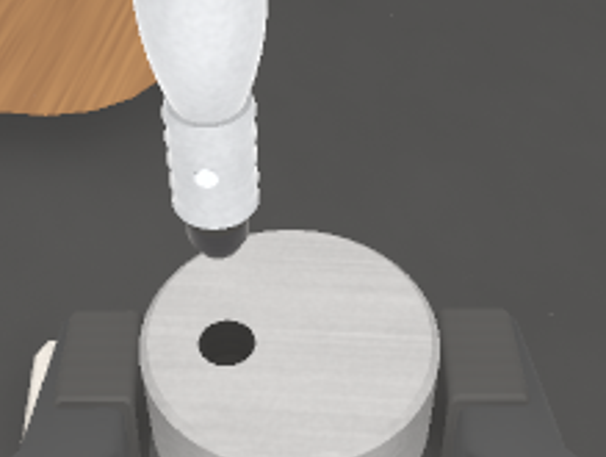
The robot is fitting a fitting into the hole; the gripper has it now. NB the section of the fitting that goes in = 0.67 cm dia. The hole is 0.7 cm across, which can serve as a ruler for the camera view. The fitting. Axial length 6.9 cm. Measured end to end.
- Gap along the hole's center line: 18 mm
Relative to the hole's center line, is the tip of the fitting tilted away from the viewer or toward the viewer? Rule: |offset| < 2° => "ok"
ok
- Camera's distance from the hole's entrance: 13.6 cm
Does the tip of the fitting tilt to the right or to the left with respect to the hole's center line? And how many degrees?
0°
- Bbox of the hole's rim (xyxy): [198, 320, 255, 366]
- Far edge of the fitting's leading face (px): (217, 227)
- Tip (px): (219, 242)
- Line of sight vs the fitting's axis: 43°
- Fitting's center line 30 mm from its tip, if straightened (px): (200, 14)
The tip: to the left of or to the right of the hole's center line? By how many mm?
0 mm
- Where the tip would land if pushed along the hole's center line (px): (227, 342)
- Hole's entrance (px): (226, 342)
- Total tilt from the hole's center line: 0°
